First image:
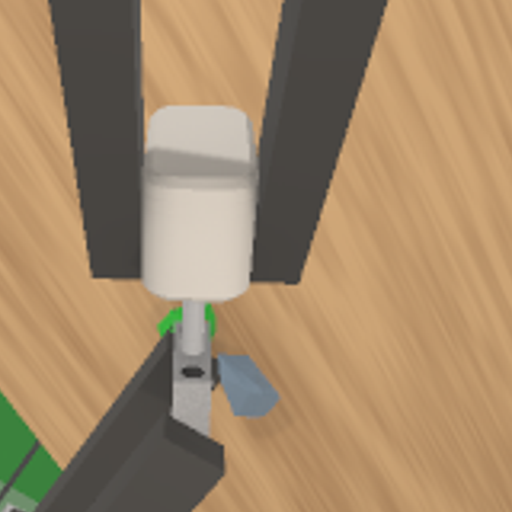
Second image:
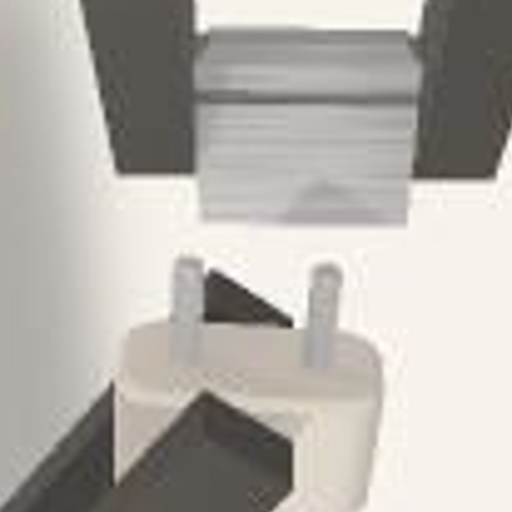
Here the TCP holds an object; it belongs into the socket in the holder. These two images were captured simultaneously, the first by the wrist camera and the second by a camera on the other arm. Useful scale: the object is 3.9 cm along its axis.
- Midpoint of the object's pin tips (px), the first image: (192, 326)
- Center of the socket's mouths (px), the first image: (192, 350)
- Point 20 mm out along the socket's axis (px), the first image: (195, 265)
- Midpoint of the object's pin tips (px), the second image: (258, 266)
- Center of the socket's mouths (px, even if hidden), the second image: (302, 209)
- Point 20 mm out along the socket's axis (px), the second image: (298, 332)
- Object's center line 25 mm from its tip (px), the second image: (247, 407)
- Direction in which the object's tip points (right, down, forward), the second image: [0.06, -0.76, -0.65]
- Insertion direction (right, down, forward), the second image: [0.00, -0.76, -0.65]
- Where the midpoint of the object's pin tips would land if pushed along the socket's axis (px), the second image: (259, 210)
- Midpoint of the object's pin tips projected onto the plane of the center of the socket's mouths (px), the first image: (190, 363)

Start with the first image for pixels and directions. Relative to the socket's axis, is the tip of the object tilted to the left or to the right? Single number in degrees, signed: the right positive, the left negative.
0

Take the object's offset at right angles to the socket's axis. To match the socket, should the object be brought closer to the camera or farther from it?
Farther

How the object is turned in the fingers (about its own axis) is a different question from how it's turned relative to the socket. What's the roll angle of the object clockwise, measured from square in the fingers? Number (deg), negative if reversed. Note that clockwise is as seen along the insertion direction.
1

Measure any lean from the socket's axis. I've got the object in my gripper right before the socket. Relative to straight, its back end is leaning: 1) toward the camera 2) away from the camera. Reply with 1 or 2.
1

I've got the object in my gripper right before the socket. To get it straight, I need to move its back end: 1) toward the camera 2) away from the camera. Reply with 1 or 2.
2

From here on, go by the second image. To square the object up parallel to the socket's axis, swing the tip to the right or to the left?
Left

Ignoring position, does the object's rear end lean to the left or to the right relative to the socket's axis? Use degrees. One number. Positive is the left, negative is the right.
3
